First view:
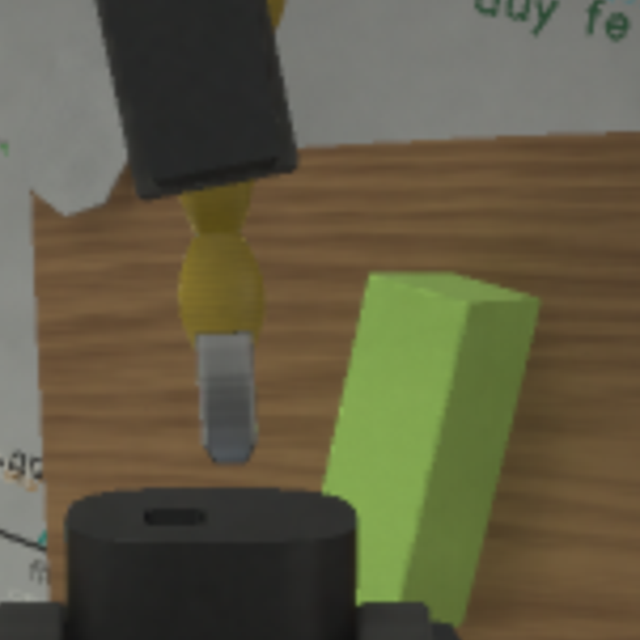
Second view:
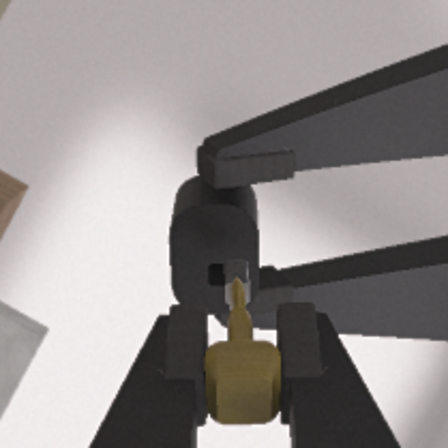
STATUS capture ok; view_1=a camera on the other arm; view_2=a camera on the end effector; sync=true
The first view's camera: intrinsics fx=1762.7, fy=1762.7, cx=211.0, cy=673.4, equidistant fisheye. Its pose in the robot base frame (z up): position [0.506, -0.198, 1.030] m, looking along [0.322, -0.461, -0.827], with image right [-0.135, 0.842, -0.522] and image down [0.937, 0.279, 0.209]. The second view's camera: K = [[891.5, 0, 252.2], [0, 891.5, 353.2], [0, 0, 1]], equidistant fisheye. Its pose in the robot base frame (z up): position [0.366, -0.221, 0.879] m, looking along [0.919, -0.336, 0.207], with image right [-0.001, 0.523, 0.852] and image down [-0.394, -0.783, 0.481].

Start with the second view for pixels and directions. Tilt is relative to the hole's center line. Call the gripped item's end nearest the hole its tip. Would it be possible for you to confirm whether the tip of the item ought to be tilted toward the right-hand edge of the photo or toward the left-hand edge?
It ought to be tilted toward the right-hand edge.
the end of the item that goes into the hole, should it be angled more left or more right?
right
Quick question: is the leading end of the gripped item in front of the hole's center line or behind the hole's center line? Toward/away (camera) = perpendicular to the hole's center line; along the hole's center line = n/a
in front
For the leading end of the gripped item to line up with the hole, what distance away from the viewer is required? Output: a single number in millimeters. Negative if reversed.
4.9
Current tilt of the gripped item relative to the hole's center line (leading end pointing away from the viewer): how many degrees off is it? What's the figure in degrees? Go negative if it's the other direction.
-3
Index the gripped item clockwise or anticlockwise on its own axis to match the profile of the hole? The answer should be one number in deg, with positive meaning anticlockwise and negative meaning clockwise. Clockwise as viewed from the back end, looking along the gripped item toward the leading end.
0
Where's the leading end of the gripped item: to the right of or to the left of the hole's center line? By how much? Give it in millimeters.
right, 3.0 mm
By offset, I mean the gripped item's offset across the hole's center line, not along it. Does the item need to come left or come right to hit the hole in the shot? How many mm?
Left, 3.0 mm
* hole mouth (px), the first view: [174, 516]
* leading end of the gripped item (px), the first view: [230, 459]
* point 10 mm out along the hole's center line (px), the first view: [173, 402]
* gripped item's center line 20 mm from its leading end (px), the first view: [217, 220]
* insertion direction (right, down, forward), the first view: [0.00, 0.94, 0.34]
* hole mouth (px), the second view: [220, 275]
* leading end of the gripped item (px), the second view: [235, 265]
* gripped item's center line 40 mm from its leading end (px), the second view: [243, 384]
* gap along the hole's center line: 5.8 mm
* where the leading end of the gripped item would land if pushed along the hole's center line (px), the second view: [235, 253]
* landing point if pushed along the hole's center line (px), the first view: [230, 526]
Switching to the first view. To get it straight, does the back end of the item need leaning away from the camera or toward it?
Away from the camera
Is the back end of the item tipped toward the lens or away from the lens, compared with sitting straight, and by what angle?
Toward the lens, 2°
